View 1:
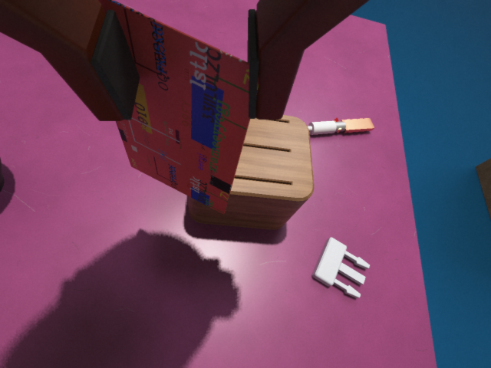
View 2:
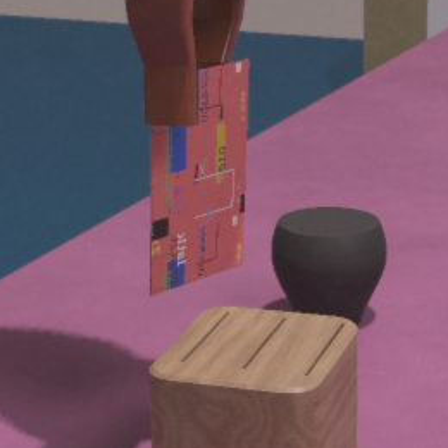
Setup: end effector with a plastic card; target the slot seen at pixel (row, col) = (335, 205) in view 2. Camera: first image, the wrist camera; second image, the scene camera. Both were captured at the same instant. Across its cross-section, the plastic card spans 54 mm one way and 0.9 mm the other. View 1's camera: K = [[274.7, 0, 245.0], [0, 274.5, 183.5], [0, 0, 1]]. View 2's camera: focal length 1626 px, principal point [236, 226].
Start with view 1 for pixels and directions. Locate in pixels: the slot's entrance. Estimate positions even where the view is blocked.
[246, 178]
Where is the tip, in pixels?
[177, 189]
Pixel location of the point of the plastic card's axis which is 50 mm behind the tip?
[171, 123]
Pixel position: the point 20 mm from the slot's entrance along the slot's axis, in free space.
[253, 160]
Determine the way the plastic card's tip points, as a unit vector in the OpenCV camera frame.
[-0.17, 0.48, 0.86]
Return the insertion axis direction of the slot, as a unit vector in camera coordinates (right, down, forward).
[-0.17, 0.45, 0.88]
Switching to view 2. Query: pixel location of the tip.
[197, 279]
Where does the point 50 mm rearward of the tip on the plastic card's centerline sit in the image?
[200, 159]
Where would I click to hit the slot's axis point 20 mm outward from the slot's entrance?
[204, 285]
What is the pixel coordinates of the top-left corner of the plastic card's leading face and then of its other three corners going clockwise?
[152, 295], [239, 264], [240, 265], [153, 295]
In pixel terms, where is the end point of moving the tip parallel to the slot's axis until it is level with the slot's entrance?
[198, 299]
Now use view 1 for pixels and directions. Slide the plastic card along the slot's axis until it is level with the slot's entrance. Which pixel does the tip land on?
[178, 196]
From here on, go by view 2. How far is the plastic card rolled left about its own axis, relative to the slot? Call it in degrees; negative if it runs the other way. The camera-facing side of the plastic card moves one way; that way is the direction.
23.6
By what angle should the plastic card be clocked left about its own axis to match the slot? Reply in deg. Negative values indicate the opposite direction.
-23.6
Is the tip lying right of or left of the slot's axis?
left
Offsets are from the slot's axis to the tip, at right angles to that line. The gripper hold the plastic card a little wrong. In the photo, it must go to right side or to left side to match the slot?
Right side
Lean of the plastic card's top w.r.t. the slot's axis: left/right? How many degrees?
right, 2.4 degrees
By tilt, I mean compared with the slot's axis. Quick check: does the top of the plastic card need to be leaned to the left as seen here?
Yes.
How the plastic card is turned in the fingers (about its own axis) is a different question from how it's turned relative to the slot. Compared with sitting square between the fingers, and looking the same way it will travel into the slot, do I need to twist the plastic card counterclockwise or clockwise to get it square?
counterclockwise
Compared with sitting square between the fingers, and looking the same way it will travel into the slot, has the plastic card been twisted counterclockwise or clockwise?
clockwise
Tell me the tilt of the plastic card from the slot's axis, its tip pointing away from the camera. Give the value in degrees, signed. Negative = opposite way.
0.7
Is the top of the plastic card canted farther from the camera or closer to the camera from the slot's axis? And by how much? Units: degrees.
closer, 0.7 degrees
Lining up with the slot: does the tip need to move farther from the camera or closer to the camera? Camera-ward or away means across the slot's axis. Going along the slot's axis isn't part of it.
closer
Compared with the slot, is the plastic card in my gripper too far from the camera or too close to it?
It's too far from the camera.
